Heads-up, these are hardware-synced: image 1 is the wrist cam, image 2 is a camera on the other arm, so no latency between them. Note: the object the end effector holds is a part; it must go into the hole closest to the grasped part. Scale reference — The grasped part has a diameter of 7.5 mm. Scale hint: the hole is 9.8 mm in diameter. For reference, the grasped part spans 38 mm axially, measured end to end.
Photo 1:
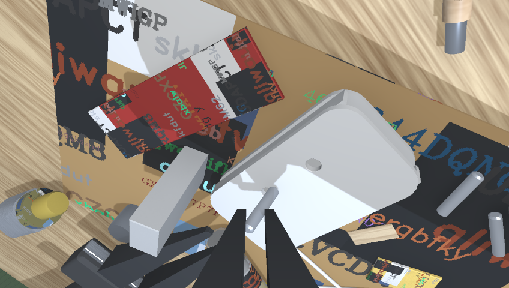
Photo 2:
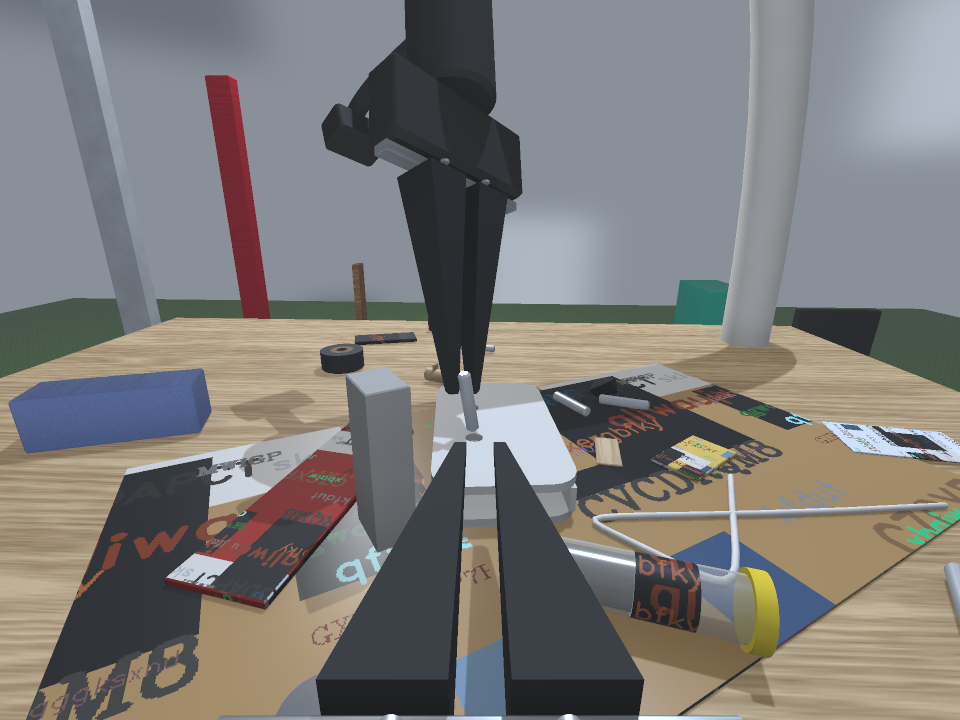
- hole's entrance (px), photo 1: x=268, y=193
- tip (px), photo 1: x=274, y=189
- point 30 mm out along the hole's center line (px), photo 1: x=256, y=226
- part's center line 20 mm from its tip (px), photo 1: x=260, y=209
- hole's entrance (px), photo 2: x=474, y=437
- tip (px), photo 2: x=472, y=429
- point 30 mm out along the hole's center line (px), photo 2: x=474, y=389
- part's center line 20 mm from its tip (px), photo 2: x=468, y=400
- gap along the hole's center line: 2 mm
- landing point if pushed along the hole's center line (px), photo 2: x=472, y=431
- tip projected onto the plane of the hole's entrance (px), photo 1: x=275, y=188
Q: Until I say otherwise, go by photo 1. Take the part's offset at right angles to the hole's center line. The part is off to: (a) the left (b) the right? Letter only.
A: b
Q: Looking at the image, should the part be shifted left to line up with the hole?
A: Yes
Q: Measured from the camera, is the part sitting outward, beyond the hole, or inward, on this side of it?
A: Inward
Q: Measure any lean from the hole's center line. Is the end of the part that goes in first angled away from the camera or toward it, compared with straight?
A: toward
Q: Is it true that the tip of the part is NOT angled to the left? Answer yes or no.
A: yes
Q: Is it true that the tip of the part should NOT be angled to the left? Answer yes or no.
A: no
